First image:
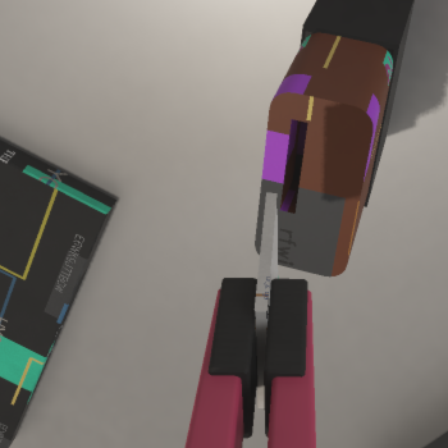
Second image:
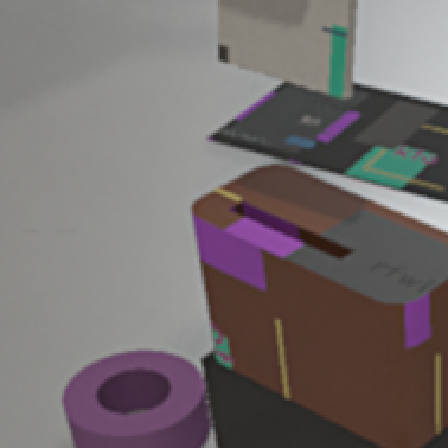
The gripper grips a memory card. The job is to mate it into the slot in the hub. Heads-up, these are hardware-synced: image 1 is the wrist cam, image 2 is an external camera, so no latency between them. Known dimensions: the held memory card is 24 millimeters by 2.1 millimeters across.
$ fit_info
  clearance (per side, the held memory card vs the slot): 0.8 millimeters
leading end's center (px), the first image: [272, 240]
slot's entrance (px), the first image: [293, 168]
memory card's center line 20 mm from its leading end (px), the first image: [266, 311]
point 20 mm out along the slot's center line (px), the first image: [270, 221]
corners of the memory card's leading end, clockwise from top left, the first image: [266, 192], [277, 192], [278, 284], [268, 284]
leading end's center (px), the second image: [283, 78]
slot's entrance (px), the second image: [290, 229]
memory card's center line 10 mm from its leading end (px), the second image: [285, 9]
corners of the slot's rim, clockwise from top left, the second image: [227, 209], [242, 201], [355, 250], [340, 260]
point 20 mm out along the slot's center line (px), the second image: [278, 116]
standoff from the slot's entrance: 25.3 mm
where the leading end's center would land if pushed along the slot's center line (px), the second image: [298, 225]
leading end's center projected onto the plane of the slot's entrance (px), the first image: [301, 170]
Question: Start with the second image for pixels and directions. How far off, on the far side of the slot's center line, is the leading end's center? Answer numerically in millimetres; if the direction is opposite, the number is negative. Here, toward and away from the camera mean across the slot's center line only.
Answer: 1.2
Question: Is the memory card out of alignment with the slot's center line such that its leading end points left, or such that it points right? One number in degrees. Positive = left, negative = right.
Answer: 8
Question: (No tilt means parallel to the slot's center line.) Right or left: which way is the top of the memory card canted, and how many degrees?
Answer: Right, 8 degrees
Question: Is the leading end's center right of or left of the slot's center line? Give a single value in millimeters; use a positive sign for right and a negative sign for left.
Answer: 1.4
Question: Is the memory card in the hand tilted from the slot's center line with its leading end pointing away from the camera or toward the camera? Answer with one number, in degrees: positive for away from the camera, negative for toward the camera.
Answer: -9
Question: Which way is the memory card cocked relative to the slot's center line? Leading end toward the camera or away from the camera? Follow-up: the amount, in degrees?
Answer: toward, 9°
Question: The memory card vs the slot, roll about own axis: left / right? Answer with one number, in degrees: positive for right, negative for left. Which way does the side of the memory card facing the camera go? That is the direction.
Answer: 6
